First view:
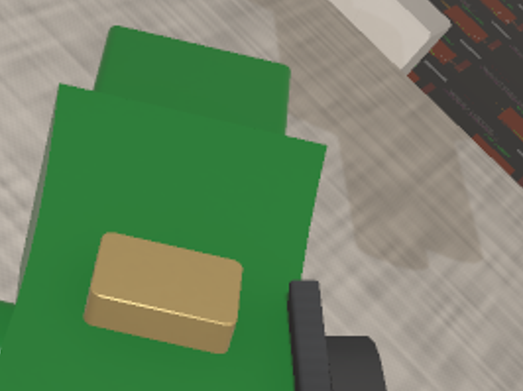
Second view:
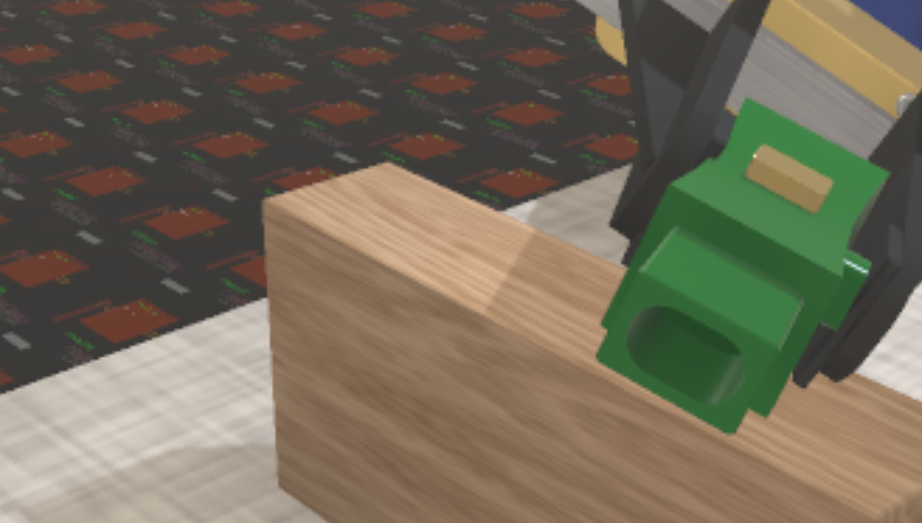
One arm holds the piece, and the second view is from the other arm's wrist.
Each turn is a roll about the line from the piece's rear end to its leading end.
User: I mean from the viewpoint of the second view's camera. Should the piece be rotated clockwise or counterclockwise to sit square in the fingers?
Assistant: clockwise
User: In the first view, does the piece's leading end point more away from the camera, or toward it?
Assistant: away
